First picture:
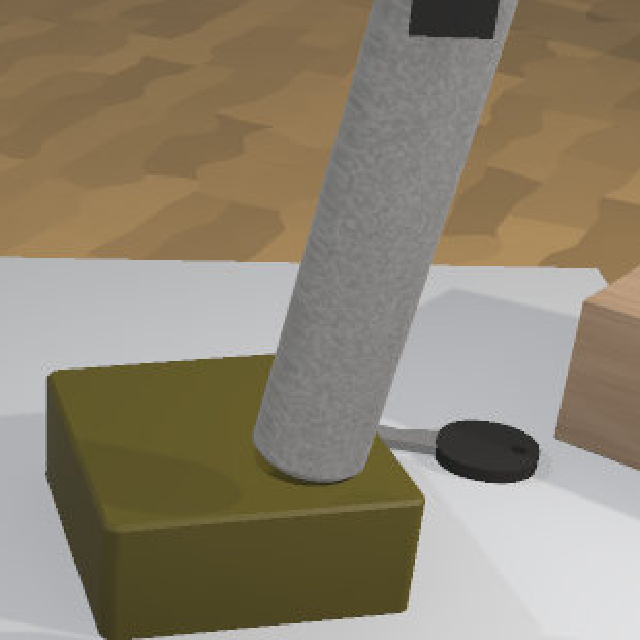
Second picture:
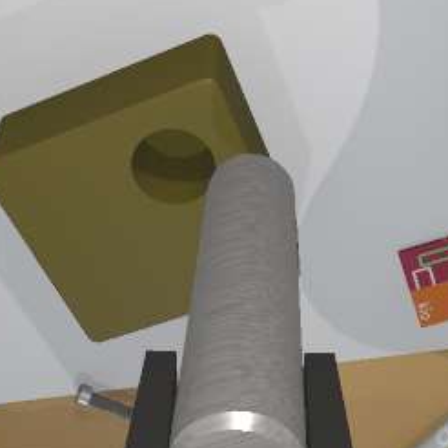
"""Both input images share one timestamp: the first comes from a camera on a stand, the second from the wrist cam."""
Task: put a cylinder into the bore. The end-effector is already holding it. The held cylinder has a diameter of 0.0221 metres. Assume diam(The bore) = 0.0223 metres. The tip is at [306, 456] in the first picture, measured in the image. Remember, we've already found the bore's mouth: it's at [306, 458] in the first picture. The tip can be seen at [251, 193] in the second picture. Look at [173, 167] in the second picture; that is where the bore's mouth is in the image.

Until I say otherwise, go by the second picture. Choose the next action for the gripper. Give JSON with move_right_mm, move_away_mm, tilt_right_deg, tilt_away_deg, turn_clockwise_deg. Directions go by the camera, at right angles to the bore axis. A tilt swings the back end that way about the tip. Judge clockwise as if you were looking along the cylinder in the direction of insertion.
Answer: {"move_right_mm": -20.5, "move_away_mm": 1.4, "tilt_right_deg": 2, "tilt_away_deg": 9, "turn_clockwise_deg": 0}
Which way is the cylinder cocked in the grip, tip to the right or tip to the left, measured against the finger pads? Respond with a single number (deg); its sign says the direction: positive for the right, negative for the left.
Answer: 1
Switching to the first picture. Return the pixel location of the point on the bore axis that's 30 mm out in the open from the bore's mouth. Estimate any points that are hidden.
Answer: [322, 329]
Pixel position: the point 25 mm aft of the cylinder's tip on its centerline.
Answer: [341, 342]
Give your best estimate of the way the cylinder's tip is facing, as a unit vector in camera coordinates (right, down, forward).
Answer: [-0.15, 0.84, 0.53]
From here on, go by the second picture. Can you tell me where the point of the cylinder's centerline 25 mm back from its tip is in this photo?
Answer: [248, 235]
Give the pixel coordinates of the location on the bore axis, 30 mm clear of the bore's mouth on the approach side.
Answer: [165, 231]
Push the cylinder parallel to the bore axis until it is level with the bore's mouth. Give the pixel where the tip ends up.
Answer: [251, 168]
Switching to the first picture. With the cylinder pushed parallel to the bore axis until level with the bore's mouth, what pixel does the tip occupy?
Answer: [300, 509]
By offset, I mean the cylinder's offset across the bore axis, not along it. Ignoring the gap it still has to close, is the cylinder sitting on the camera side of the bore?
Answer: Yes
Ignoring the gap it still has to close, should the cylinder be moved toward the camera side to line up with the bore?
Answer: No
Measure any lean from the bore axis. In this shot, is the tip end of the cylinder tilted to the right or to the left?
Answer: It's tilted to the left.
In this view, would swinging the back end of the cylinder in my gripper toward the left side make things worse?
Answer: No
